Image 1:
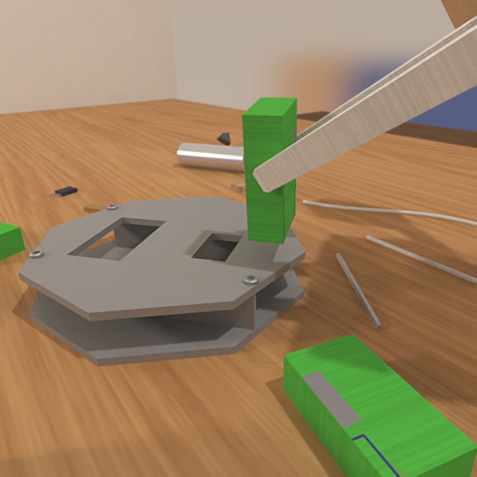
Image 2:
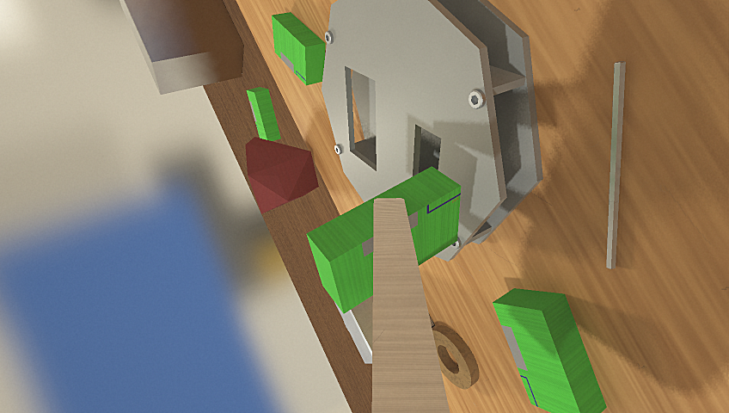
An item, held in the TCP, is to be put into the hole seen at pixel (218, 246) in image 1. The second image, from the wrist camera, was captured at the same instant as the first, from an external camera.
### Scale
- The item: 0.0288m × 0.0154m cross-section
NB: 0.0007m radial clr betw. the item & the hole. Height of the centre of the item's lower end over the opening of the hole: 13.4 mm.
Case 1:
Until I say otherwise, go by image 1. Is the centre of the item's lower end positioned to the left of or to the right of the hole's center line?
right
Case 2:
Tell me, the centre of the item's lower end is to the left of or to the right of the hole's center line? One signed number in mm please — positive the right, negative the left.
+26.0
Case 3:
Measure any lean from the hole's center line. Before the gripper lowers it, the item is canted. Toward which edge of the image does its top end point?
Left
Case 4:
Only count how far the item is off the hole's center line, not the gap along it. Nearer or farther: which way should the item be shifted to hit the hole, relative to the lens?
Farther
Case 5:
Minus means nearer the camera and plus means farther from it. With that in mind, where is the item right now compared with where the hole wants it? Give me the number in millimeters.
-8.9 mm
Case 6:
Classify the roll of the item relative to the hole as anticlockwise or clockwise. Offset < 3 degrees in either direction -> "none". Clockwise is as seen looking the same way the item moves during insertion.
none
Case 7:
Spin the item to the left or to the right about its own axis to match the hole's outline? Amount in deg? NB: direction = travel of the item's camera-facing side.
right, 1 degree
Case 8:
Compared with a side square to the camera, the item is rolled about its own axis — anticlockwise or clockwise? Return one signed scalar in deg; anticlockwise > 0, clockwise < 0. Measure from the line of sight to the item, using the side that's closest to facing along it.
-13
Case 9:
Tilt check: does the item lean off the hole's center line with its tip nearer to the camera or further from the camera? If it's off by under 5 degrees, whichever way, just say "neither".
further
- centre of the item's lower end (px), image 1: (273, 226)
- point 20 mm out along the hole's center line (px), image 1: (216, 207)
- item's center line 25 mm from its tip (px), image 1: (272, 175)
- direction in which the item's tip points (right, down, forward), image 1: [0.05, 0.86, 0.50]
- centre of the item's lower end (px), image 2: (445, 204)
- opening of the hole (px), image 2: (425, 161)
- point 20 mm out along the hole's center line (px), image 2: (389, 175)
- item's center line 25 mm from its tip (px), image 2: (393, 234)
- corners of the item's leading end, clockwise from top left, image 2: (431, 166), (461, 185), (457, 240), (431, 220)
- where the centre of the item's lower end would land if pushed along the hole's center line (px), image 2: (469, 193)
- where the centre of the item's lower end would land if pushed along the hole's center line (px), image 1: (272, 253)
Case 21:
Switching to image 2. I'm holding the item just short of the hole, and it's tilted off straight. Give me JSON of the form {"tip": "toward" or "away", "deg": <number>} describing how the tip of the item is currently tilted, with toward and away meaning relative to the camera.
{"tip": "toward", "deg": 4}
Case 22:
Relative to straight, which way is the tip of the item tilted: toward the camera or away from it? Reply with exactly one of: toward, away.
toward
